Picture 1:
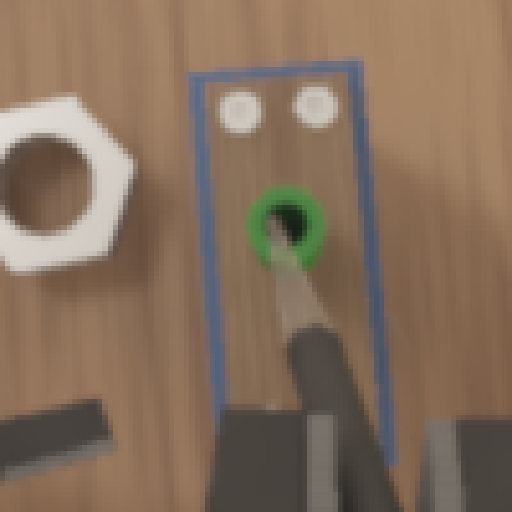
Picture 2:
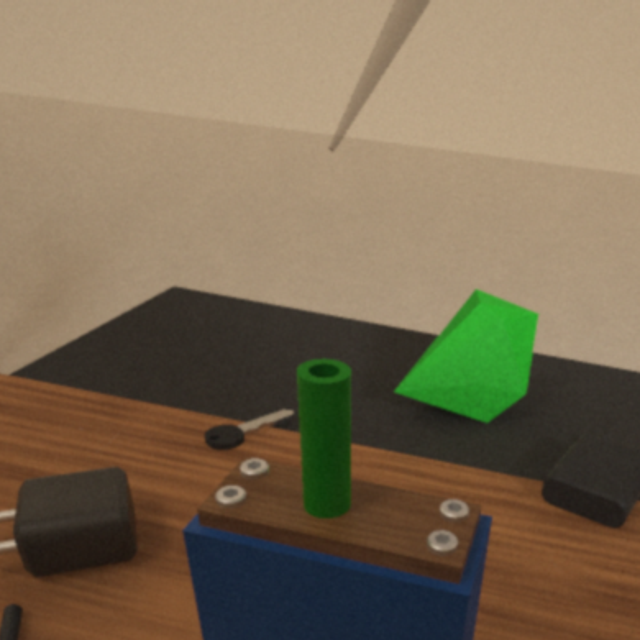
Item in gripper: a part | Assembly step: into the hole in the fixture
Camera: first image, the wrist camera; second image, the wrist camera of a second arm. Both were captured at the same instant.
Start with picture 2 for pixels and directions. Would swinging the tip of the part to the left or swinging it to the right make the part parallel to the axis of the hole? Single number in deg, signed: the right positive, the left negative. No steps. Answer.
30
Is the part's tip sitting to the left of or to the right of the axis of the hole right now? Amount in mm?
2 mm right
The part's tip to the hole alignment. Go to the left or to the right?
Left
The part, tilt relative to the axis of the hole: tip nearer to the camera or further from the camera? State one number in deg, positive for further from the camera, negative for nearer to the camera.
5
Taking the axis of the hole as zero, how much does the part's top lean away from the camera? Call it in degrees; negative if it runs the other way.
-5
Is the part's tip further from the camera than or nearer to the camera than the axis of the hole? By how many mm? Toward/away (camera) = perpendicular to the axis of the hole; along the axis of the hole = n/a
3 mm nearer
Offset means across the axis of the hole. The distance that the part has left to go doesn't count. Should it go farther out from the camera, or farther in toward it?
Farther out from the camera, 3 mm.
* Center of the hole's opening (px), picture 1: [286, 224]
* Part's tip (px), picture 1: [271, 220]
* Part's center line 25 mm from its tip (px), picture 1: [304, 321]
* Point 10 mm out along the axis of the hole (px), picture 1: [285, 218]
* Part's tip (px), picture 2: [331, 149]
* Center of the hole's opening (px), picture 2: [324, 370]
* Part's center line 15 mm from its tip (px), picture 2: [379, 60]
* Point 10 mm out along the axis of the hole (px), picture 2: [323, 323]
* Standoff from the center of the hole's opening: 41 mm
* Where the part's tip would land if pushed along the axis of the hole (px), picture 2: [334, 376]
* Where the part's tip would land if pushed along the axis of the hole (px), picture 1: [276, 246]
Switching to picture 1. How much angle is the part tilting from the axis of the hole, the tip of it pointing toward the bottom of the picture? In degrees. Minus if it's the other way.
-29
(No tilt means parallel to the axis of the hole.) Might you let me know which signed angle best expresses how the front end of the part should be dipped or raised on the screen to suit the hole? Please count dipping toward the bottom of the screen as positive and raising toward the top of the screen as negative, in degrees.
+29°
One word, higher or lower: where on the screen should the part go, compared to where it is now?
higher
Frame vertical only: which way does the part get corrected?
Toward the top
